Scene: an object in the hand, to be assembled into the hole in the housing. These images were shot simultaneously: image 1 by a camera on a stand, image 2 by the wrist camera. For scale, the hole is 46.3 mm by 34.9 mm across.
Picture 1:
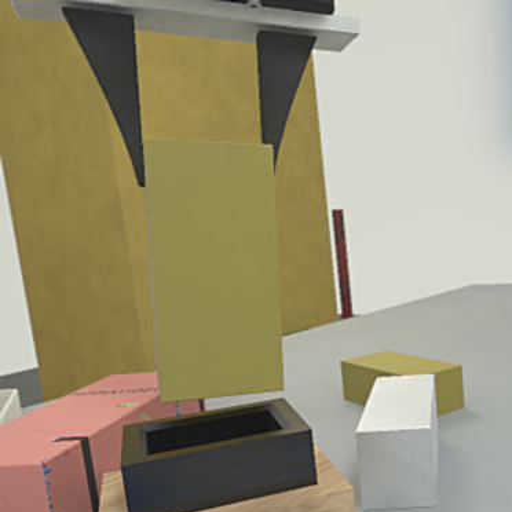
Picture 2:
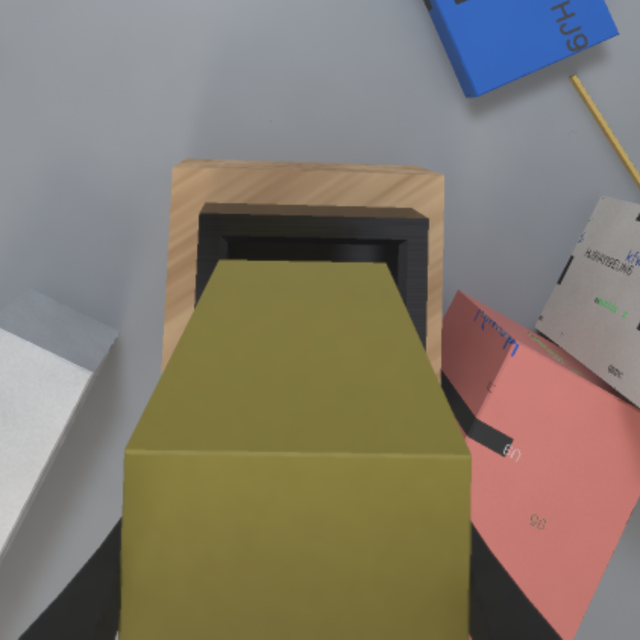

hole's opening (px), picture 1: x=213, y=427
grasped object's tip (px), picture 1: x=219, y=389
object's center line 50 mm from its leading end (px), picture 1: x=211, y=251
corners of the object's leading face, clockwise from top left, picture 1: x=157, y=388, x=268, y=378, x=284, y=390, x=162, y=403
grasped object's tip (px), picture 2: x=301, y=321
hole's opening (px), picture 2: x=312, y=312
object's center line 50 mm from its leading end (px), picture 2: x=299, y=425
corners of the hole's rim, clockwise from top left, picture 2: x=227, y=243, x=400, y=247, x=396, y=381, x=220, y=380
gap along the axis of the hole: 14.0 mm
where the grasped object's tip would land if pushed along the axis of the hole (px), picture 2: x=297, y=305
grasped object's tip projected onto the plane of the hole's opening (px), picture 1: x=224, y=426
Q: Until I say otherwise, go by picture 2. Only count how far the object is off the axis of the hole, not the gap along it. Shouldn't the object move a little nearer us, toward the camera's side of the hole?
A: No
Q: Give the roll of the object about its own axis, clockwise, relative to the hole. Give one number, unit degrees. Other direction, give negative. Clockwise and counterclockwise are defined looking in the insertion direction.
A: -1
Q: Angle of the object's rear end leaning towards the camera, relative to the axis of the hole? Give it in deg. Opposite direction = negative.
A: -1
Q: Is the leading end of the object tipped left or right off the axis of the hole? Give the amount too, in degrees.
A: right, 5°
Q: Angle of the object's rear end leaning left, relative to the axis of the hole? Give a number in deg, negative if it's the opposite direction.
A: 5
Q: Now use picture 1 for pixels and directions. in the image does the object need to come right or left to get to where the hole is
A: left
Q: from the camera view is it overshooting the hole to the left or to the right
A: to the right
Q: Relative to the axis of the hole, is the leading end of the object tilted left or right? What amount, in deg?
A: left, 4°
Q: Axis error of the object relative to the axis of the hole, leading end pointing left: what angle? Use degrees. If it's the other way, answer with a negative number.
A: 4
